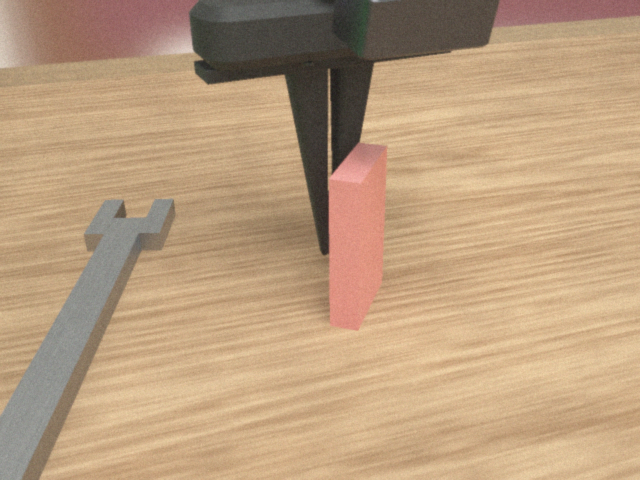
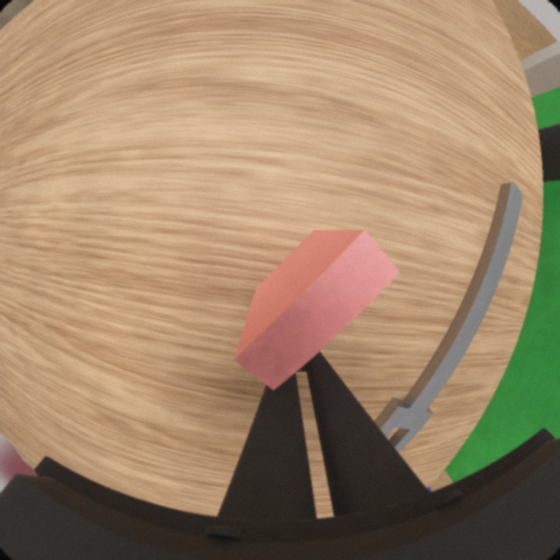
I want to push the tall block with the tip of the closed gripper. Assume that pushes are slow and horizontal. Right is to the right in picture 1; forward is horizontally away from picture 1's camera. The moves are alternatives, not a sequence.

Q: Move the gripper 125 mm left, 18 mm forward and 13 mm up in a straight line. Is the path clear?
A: Yes.

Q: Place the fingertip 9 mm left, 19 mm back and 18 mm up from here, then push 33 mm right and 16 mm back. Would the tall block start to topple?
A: Yes

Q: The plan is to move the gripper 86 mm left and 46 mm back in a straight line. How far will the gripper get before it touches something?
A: All the way

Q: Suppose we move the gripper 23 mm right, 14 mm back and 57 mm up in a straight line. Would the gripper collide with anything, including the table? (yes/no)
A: yes
